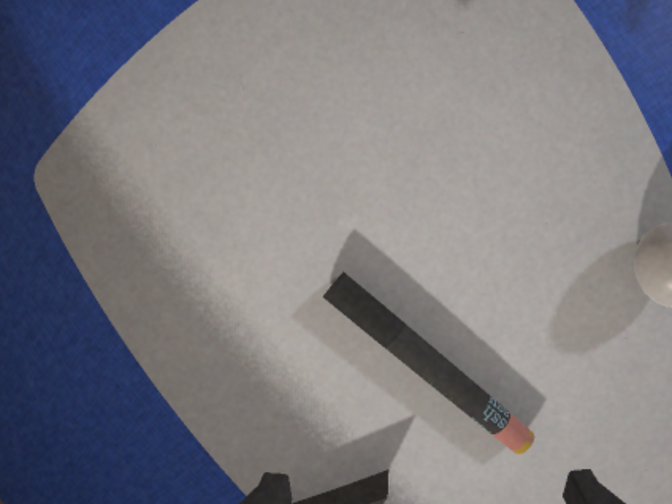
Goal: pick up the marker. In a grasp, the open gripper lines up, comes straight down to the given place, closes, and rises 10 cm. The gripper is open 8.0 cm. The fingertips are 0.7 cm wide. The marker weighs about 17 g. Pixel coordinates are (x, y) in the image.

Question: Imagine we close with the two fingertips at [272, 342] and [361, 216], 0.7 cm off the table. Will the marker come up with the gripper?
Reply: No
